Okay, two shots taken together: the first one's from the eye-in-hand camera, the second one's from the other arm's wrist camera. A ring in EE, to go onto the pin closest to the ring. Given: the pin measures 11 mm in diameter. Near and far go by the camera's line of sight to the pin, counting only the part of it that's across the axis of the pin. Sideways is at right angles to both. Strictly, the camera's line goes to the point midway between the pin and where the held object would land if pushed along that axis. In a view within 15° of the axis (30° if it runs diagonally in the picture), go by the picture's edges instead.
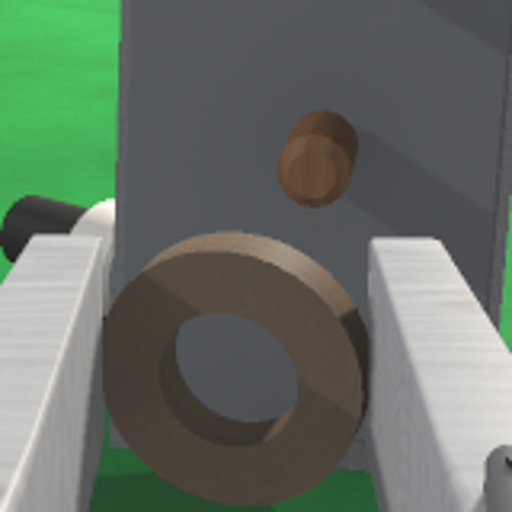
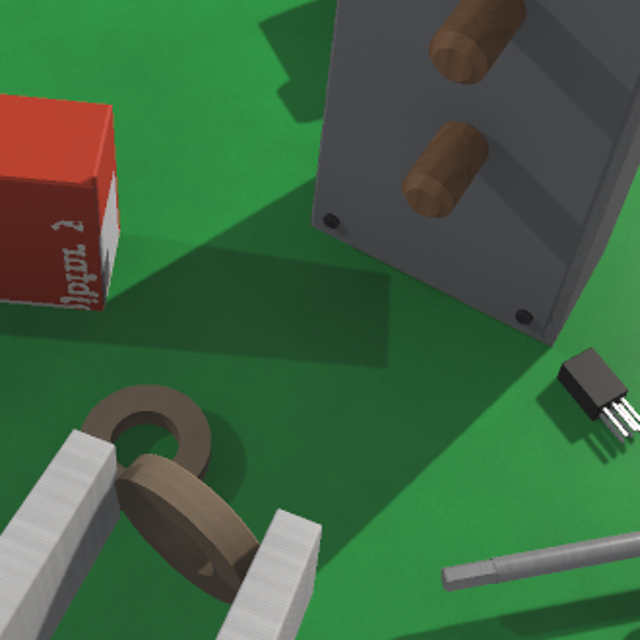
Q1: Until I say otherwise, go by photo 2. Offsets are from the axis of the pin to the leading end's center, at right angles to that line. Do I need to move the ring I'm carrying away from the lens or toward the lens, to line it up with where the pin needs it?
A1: I need to move it away from the lens.
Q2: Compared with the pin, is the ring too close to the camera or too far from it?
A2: Too close
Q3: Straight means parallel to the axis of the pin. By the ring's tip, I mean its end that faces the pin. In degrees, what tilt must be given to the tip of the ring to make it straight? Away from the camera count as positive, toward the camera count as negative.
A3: +5°
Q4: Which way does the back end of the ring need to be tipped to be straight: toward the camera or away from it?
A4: The back end needs to be tipped toward the camera.
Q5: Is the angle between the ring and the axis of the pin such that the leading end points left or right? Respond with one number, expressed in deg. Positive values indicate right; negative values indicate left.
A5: +7
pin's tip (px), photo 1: x=312, y=174
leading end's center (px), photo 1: x=243, y=357
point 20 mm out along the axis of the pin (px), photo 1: x=298, y=213
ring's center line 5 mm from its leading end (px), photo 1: x=228, y=378
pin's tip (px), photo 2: x=422, y=202
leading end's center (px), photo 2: x=202, y=516
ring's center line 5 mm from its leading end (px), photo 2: x=180, y=540
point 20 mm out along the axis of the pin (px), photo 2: x=372, y=274
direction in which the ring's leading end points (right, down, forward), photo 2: [0.61, -0.61, 0.51]
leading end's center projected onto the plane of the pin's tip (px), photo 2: x=423, y=198
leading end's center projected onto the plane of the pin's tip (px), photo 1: x=313, y=165
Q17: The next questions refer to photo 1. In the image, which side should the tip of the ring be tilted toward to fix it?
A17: Left
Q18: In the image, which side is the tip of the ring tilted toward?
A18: Right
